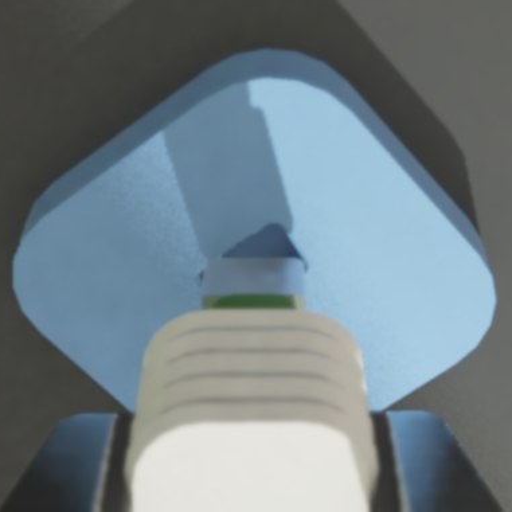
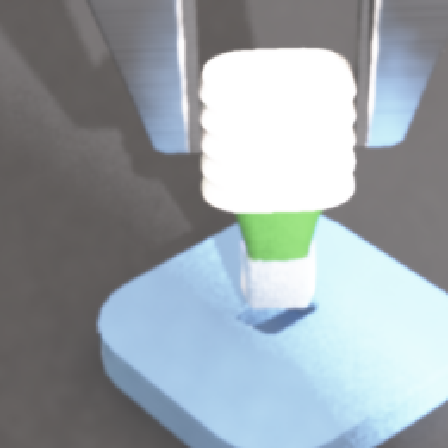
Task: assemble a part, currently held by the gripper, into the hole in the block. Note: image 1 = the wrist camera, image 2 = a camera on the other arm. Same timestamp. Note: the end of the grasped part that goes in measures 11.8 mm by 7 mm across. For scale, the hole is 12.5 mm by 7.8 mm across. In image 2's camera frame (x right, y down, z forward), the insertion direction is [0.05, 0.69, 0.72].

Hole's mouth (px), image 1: [255, 270]
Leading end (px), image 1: [254, 283]
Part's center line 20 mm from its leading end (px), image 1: [253, 379]
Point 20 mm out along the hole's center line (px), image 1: [254, 382]
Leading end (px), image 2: [278, 297]
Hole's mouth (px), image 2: [279, 308]
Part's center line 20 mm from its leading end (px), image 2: [277, 185]
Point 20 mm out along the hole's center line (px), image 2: [278, 207]
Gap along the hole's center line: 0.25 cm
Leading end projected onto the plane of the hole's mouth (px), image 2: [278, 309]
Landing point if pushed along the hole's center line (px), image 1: [254, 270]
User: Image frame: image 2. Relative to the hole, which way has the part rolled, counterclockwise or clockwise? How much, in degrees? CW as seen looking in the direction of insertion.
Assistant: 40° clockwise
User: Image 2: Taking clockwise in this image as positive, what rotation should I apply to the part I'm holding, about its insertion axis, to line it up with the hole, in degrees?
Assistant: -40°
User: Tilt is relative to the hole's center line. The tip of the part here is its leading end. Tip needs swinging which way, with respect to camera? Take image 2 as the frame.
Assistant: Away from the camera.
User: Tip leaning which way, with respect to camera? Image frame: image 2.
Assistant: Toward the camera.
